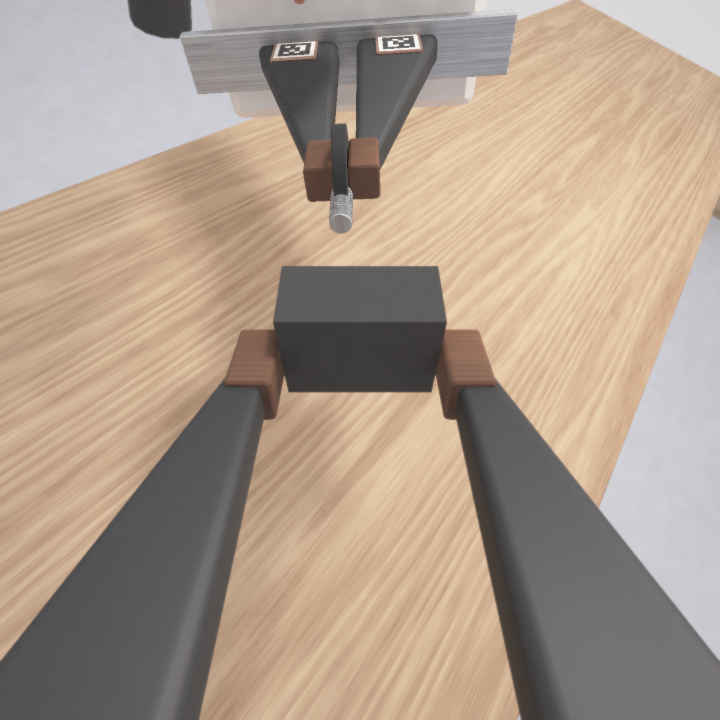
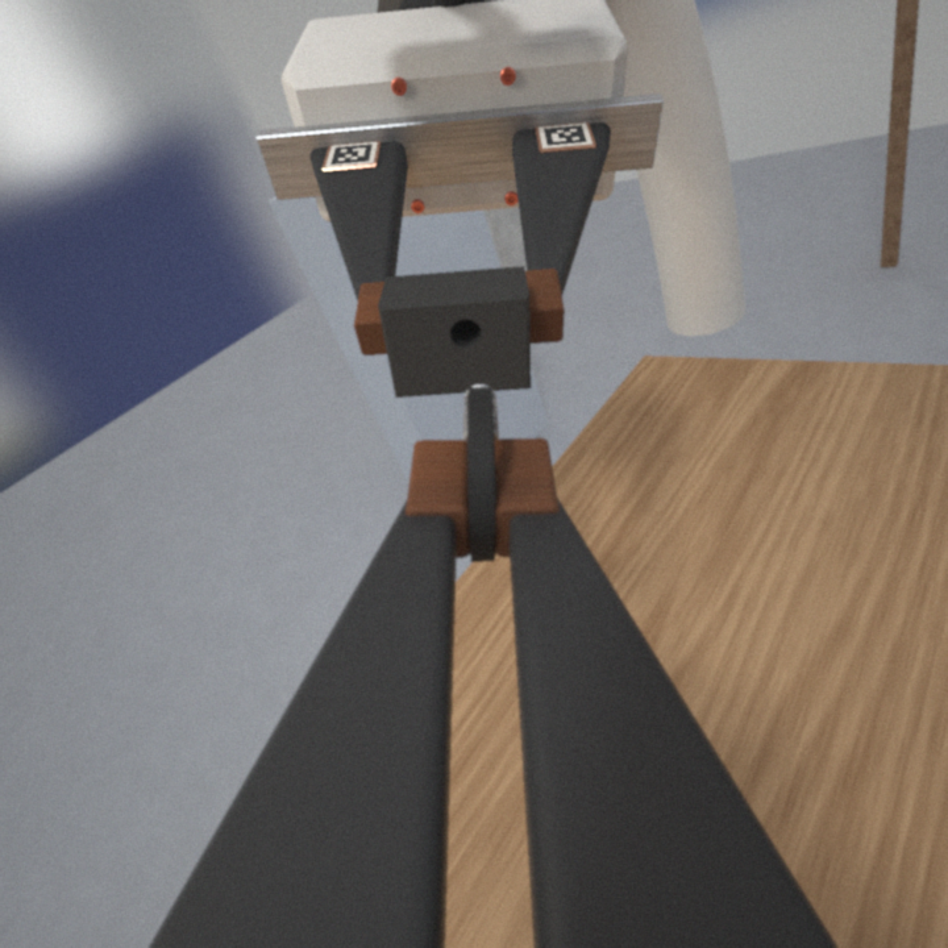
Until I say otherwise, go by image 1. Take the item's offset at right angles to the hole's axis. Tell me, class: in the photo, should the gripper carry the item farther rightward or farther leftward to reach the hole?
It should carry it farther rightward.

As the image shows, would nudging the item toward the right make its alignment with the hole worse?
No

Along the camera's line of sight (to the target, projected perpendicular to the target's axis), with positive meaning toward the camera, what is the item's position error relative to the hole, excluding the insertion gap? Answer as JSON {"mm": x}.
{"mm": -0.7}

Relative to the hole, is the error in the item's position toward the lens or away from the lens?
Away from the lens
